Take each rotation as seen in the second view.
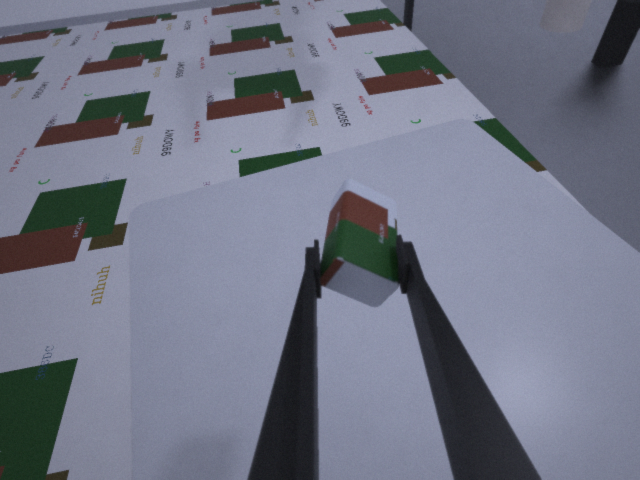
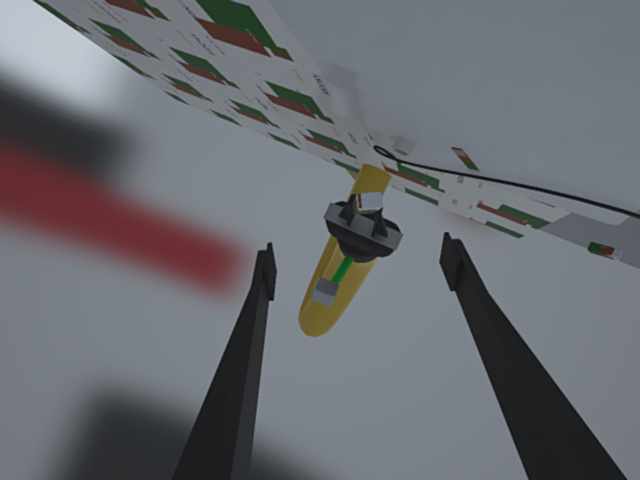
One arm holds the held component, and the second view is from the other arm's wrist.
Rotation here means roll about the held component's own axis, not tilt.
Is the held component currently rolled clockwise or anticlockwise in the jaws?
Anticlockwise
